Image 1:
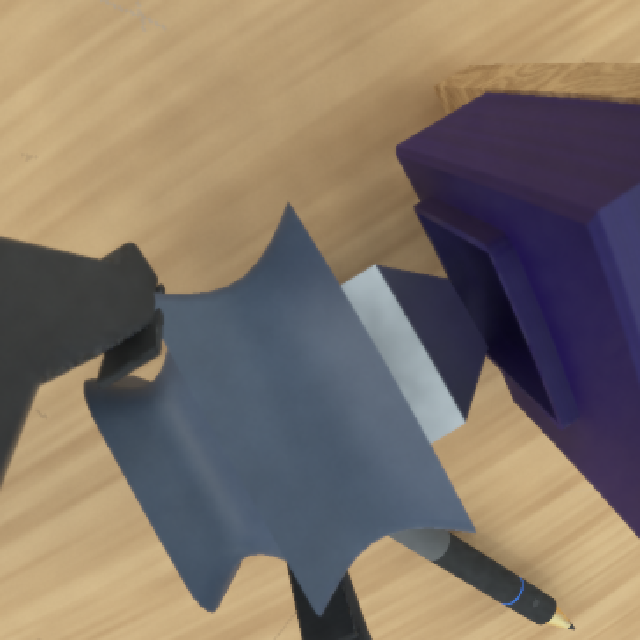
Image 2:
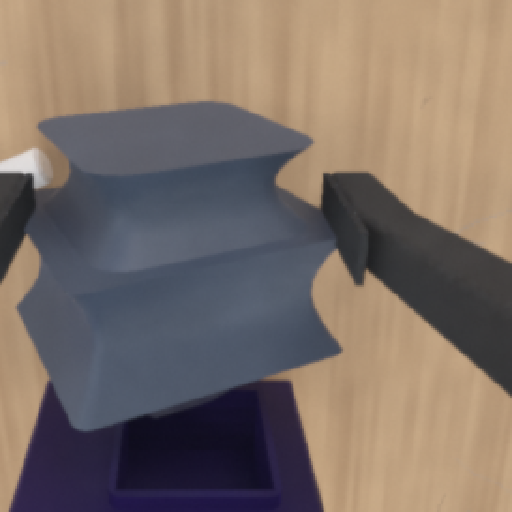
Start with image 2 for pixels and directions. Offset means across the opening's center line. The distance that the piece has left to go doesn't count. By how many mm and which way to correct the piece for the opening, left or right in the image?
5.0 mm right

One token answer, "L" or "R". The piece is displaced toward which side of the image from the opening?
L

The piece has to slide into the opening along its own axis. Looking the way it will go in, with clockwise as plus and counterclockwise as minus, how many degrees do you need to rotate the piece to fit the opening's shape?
+25°

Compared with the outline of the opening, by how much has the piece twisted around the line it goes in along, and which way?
Anticlockwise, 25°.

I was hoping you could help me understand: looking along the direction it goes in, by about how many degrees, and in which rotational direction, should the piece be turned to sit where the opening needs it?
25° clockwise

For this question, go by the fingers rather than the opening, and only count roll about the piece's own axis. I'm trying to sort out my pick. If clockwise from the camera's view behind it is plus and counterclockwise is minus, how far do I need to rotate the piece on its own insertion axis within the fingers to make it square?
25°

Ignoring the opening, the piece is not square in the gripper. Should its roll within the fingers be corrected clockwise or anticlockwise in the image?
Clockwise

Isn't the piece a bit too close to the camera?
No

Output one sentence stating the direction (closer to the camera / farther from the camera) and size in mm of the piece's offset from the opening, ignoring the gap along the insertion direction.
The piece is 12.7 mm farther from the camera.
